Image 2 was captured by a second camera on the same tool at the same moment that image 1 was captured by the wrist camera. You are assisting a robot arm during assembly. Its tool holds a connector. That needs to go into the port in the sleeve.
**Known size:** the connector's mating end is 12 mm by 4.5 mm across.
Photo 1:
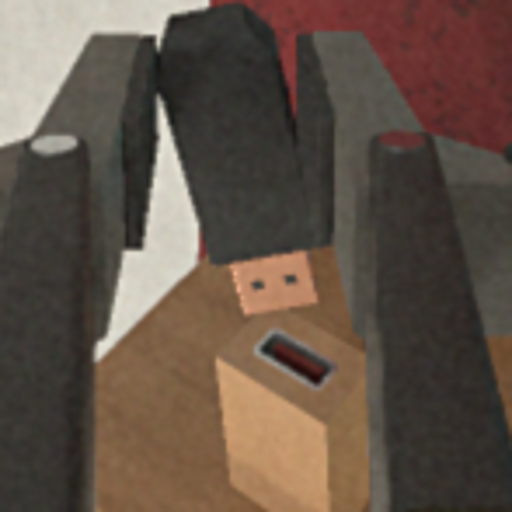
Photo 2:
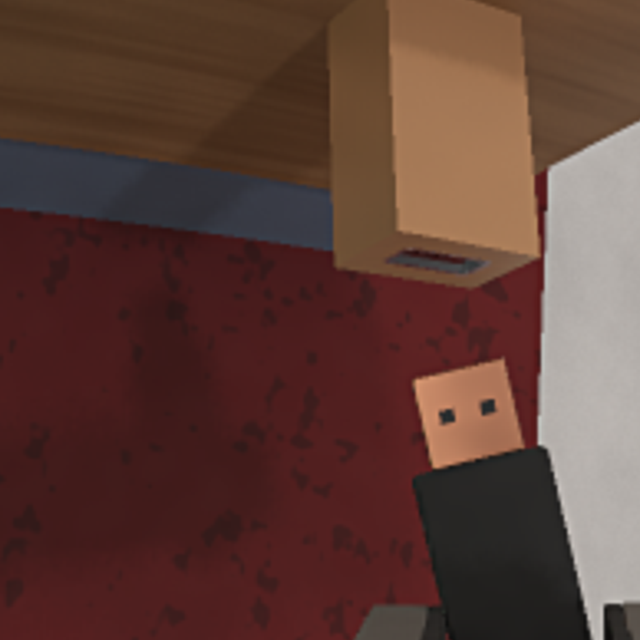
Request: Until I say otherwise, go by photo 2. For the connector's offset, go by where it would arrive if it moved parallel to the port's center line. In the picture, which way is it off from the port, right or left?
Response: right

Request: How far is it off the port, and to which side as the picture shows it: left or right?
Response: 1.7 mm to the right

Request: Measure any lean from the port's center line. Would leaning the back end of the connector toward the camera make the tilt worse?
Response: No

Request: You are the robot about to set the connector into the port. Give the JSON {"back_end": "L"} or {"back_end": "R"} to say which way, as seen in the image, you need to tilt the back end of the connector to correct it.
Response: {"back_end": "L"}
